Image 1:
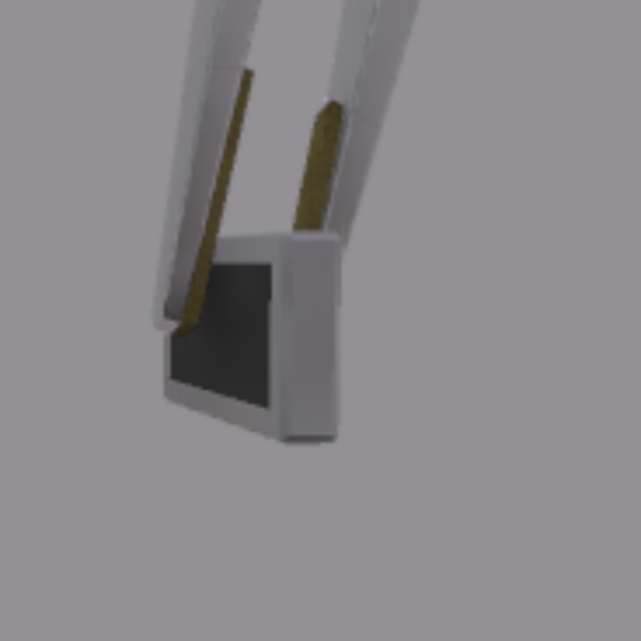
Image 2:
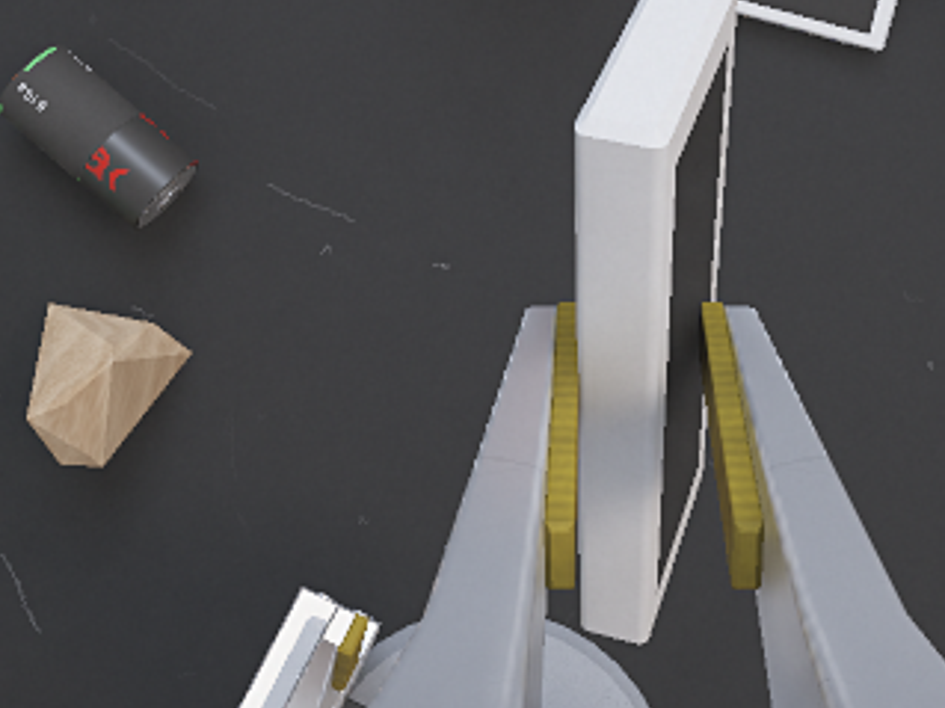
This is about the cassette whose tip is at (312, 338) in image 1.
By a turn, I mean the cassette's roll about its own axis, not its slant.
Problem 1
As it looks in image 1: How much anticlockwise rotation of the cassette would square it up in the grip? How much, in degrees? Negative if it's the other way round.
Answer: -17

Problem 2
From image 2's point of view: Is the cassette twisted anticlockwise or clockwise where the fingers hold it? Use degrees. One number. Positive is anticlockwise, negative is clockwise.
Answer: -17

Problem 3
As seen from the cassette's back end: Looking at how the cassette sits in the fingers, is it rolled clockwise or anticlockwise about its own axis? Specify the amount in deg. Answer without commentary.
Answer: 17 degrees clockwise

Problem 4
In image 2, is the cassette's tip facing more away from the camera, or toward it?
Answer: away

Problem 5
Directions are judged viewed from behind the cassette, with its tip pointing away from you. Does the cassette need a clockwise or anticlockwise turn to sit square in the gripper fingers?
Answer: anticlockwise
